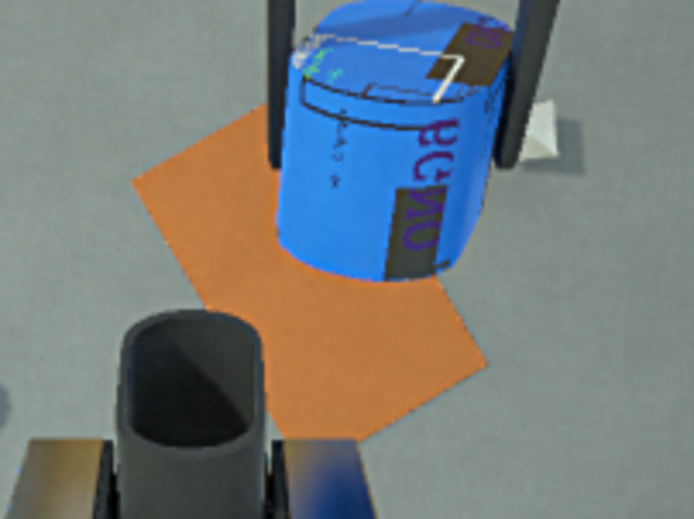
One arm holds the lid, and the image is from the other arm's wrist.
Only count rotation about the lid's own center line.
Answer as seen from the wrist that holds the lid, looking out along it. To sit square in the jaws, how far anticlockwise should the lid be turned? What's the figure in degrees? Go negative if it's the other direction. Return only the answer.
20
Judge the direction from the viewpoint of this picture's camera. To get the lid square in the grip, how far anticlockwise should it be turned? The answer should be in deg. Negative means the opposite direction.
20
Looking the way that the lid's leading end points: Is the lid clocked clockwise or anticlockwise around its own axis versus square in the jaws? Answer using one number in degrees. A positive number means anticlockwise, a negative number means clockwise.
-20
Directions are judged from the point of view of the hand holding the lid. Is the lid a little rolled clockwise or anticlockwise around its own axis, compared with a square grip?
clockwise
